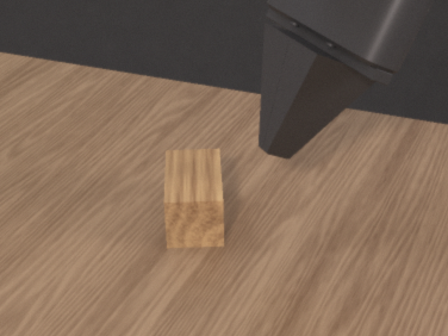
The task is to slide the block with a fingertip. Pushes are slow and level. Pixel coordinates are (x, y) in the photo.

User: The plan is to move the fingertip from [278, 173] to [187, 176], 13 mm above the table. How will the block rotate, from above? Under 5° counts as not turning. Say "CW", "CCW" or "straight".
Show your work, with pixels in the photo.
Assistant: In the photo, it goes mostly left.
The center of mass is at [194, 196].
The push's line passes above the center of mass.
Pushing left, above the center of mass, turns it counterclockwise.
Answer: CCW
